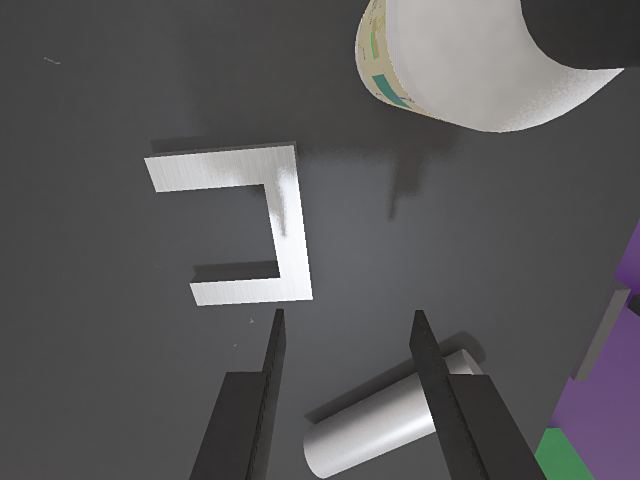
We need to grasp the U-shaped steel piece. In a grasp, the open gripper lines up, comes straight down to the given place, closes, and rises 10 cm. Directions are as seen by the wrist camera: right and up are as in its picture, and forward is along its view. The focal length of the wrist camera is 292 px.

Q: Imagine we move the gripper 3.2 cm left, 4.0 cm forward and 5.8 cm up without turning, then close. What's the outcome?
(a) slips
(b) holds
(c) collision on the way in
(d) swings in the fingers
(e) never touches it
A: b

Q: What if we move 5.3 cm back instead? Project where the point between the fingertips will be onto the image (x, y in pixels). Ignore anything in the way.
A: (367, 386)
